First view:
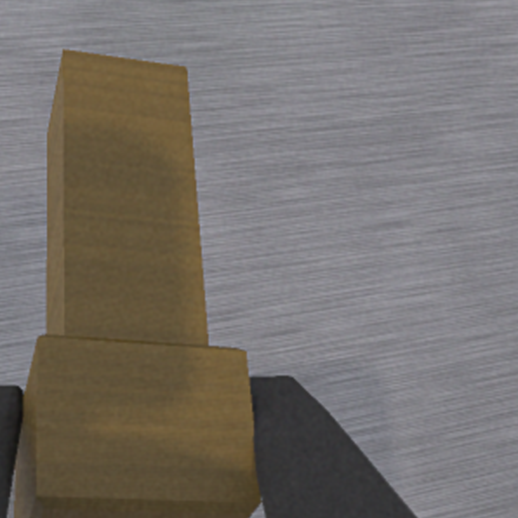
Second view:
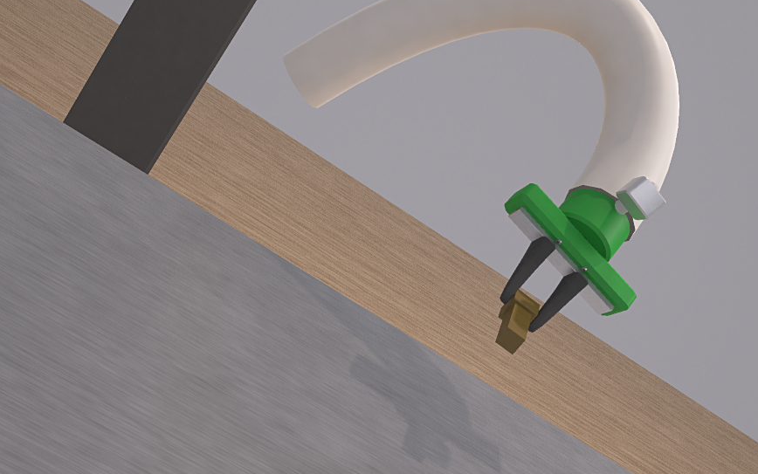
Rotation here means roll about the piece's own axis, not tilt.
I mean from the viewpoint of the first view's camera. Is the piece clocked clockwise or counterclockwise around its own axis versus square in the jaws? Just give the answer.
Clockwise
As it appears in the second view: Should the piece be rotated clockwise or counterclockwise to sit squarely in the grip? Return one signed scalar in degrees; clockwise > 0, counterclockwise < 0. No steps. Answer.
11.8
